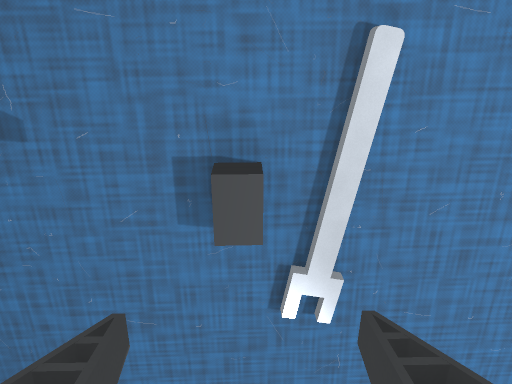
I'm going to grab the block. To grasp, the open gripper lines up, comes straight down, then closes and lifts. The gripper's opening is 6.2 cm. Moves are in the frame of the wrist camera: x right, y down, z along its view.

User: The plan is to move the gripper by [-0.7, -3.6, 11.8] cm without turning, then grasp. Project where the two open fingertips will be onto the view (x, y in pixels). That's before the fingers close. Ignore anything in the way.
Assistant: [187, 192] and [291, 192]

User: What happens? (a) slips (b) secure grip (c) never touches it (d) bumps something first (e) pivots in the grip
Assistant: b

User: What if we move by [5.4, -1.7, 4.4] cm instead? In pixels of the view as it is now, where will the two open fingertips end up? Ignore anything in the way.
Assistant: [308, 243] and [465, 242]

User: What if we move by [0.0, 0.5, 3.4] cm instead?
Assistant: [161, 308] and [332, 306]

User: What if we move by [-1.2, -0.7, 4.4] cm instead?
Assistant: [137, 268] and [296, 267]
